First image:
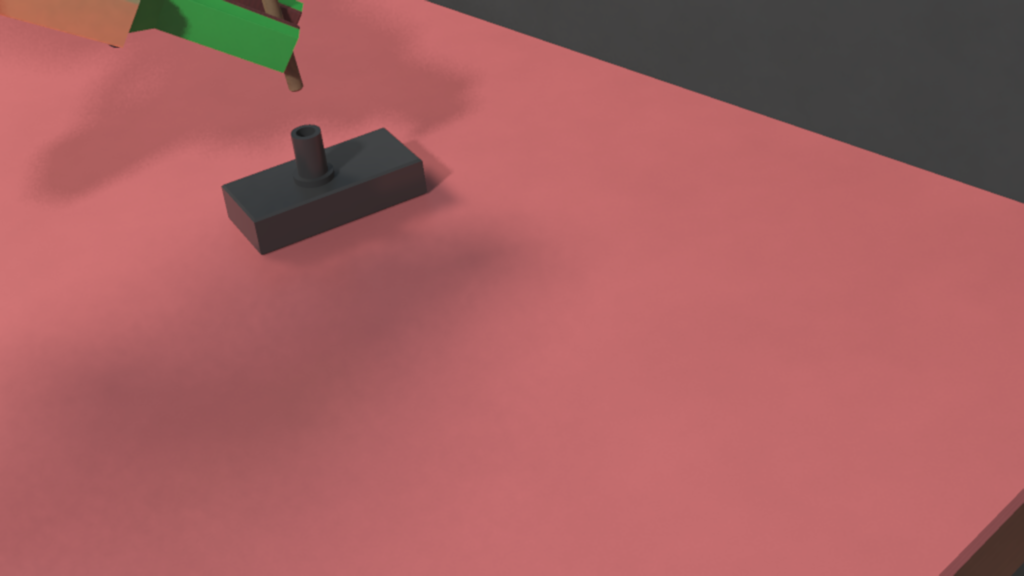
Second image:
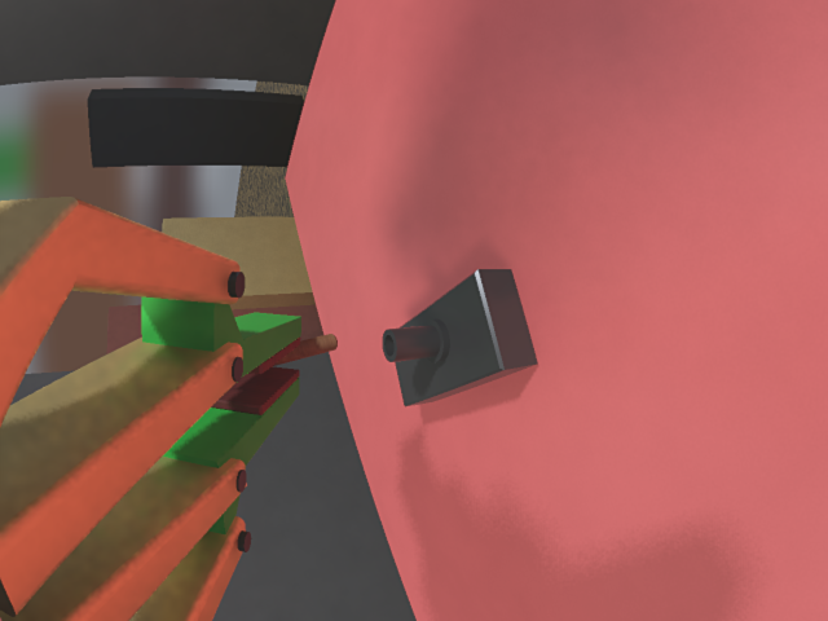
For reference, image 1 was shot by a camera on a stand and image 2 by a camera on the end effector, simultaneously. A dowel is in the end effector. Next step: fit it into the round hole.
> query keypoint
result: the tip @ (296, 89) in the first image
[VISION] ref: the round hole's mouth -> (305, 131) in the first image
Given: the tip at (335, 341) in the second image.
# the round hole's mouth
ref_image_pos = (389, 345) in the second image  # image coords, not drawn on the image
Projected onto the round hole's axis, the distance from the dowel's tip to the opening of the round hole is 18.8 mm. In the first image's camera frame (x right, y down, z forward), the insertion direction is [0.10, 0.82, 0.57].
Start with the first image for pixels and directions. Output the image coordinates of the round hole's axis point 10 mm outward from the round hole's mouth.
(300, 107)
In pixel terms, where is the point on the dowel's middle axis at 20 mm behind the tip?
(281, 37)
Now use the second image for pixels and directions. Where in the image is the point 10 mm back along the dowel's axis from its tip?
(306, 348)
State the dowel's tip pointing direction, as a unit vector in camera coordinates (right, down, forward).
[0.80, -0.19, 0.56]
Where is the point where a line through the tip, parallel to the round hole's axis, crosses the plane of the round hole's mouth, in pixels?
(388, 336)
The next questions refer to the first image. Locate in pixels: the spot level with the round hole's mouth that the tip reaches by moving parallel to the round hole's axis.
(305, 136)
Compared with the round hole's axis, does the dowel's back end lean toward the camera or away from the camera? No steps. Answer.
Away
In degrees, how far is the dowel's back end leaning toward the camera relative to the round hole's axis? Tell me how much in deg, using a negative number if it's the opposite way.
-8.0
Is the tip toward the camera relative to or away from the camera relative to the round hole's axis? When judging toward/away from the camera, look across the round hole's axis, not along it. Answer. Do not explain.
Toward
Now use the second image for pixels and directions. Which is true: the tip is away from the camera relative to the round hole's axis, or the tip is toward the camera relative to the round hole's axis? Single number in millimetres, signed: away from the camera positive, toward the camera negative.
-0.5
